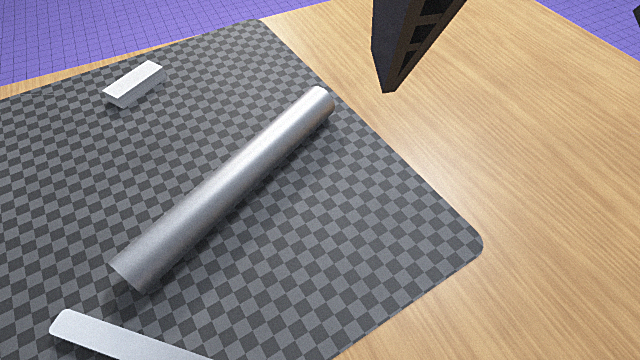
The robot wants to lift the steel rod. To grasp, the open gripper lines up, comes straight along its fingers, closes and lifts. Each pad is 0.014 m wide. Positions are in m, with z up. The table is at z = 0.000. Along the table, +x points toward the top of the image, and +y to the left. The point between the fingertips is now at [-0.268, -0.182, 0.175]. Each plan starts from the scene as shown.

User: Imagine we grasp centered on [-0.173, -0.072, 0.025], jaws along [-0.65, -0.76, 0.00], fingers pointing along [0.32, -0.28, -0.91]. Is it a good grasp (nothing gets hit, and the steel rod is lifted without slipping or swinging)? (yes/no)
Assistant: no

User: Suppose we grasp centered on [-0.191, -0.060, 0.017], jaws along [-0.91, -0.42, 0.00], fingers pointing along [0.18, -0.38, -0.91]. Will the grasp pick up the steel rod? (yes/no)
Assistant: no

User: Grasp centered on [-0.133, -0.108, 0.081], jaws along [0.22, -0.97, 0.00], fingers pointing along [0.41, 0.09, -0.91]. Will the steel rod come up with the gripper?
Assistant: No

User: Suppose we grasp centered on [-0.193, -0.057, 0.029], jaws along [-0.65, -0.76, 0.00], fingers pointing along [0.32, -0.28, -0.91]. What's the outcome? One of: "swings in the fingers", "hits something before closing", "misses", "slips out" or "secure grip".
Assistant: slips out

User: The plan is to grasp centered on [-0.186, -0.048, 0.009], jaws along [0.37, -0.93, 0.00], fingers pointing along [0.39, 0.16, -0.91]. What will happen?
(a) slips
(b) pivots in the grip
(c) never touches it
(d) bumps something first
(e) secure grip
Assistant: d

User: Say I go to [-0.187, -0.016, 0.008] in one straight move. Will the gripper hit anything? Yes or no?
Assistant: Yes

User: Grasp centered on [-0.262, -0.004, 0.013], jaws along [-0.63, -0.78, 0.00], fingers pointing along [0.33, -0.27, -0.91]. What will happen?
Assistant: It swings in the fingers, since they grip too far from its center of mass.

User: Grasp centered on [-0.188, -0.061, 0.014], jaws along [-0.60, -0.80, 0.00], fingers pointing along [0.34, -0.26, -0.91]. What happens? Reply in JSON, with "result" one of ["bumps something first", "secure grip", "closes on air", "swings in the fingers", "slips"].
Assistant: {"result": "secure grip"}

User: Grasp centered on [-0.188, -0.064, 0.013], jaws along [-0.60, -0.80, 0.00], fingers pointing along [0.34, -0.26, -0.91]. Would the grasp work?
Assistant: Yes.

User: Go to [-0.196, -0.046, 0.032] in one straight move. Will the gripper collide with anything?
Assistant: No

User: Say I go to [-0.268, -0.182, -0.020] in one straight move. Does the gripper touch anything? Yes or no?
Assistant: Yes
